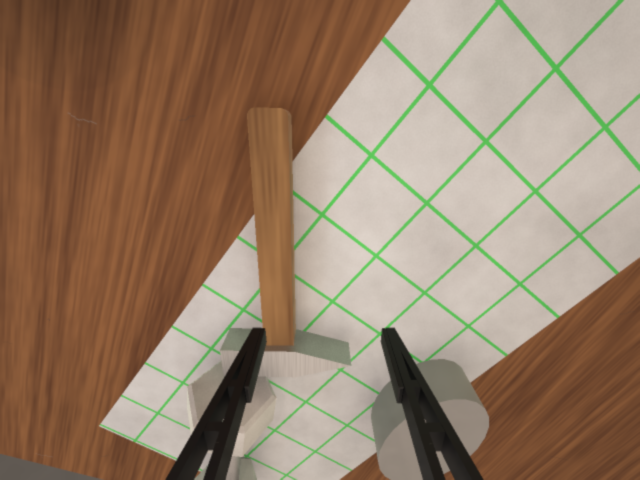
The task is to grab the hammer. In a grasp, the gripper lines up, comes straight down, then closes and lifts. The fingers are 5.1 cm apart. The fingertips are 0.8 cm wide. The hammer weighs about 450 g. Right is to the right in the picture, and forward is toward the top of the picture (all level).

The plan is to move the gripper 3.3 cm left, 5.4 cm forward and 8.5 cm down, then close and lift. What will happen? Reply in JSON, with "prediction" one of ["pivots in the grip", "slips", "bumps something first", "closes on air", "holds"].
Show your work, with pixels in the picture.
Open fingertips: (233, 179) and (312, 179)
Their height above the table: 0.7 cm
Way in: clear.
The fingers overlap it by 1.3 cm from their tips.
Width at the pads: 2.2 cm
Once gripped, the pads press on it head-on.
Weight: about 450 g
Center of mass: (276, 342), 12.9 cm horizontally from the middle of where it's gripped
That's more twist than the pads can resist.
Answer: {"prediction": "pivots in the grip"}
